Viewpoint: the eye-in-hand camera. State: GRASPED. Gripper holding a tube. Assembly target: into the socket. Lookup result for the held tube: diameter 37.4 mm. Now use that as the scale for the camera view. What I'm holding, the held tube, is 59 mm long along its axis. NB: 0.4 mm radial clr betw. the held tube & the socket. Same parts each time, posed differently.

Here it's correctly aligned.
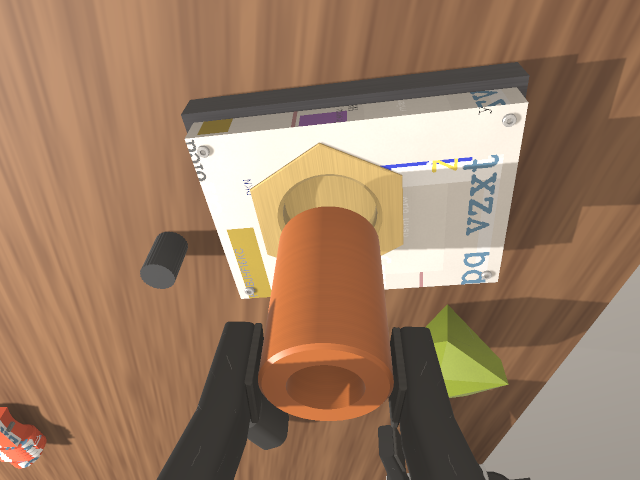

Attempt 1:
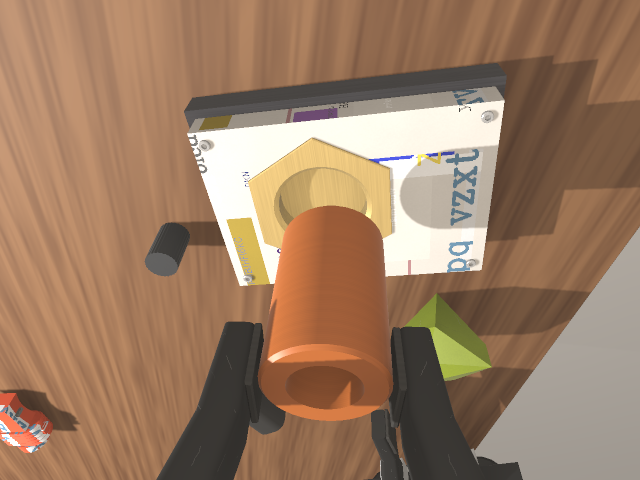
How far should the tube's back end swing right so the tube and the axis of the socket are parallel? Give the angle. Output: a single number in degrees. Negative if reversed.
1
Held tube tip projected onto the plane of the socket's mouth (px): (333, 200)

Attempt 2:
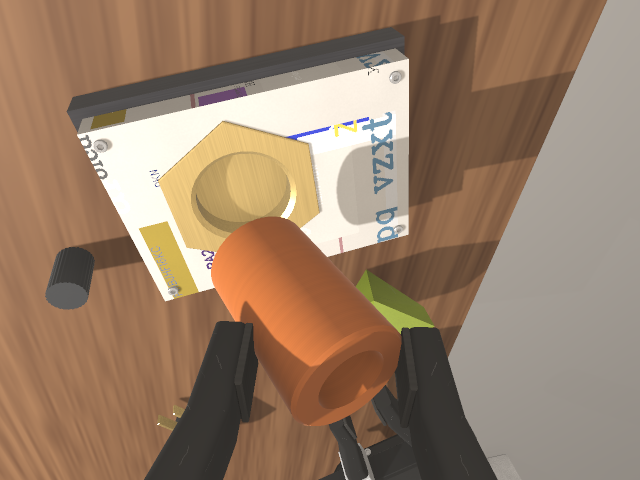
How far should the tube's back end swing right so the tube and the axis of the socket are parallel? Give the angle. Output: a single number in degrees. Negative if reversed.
-17
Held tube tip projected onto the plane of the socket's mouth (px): (249, 214)

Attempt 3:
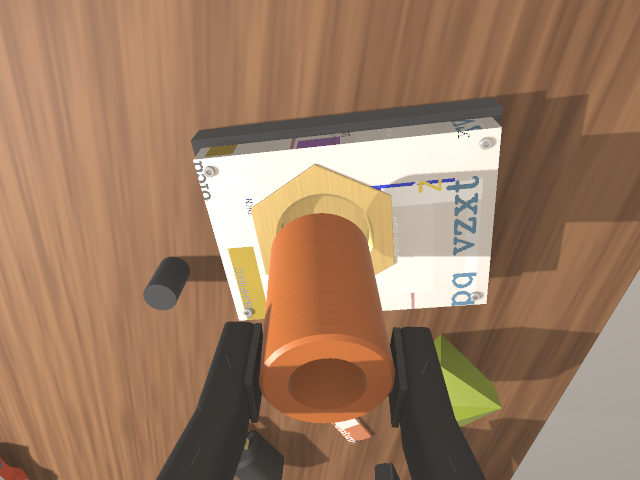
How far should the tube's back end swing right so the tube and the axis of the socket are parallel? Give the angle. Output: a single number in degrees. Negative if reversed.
-4
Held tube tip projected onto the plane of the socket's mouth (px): (322, 224)

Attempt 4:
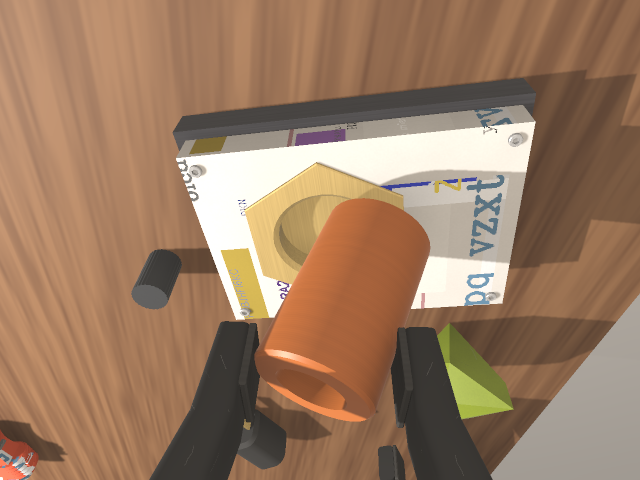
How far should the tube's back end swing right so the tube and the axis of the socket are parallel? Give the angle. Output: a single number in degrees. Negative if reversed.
22
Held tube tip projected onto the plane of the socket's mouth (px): (375, 219)
